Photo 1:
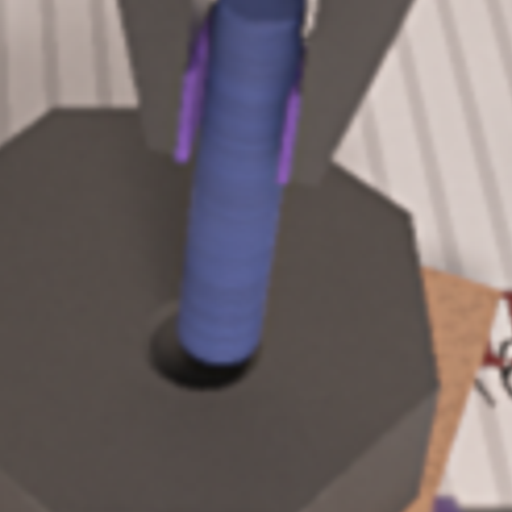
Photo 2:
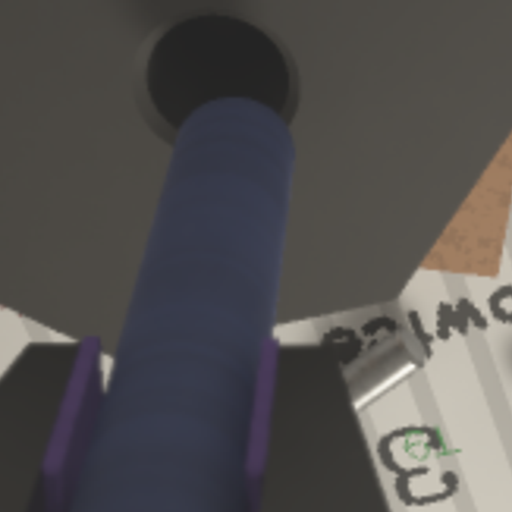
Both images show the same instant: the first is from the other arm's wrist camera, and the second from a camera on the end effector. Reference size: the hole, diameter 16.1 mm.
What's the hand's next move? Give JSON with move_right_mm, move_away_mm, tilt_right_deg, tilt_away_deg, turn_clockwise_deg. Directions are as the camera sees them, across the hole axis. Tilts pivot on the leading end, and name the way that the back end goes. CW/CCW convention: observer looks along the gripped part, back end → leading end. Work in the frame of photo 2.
{"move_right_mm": -3.8, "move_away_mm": -2.5, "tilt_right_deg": -1, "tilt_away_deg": 3, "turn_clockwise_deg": 0}
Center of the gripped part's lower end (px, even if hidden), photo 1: [218, 332]
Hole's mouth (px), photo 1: [201, 343]
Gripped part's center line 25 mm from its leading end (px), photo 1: [232, 221]
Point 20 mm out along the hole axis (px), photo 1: [206, 261]
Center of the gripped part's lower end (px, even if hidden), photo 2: [235, 149]
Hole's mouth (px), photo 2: [215, 85]
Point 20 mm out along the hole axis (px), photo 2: [189, 178]
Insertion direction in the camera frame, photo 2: [0.03, -0.38, 0.93]
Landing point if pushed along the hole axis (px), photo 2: [244, 113]
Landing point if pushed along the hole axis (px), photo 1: [215, 364]
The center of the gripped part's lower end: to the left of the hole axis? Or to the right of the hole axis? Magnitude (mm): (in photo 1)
2.5 mm right
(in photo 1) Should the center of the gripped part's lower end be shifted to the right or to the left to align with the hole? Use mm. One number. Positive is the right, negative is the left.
-2.5
